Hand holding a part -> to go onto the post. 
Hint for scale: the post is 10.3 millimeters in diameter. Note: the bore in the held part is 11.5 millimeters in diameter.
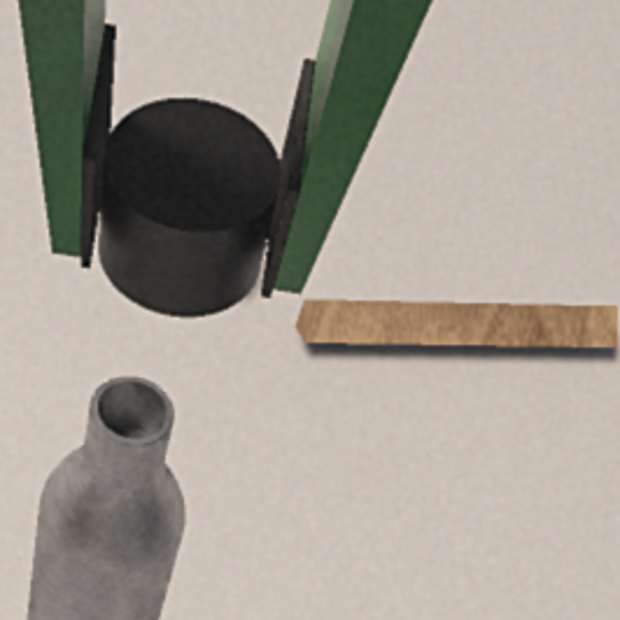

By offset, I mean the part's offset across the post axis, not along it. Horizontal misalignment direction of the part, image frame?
right

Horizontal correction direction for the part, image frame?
left

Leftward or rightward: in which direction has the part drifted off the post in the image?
Rightward

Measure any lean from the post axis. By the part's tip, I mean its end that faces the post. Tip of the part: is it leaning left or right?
Right.

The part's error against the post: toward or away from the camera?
Toward

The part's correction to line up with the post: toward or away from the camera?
Away

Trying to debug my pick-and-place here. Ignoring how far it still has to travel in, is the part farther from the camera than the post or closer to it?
Closer
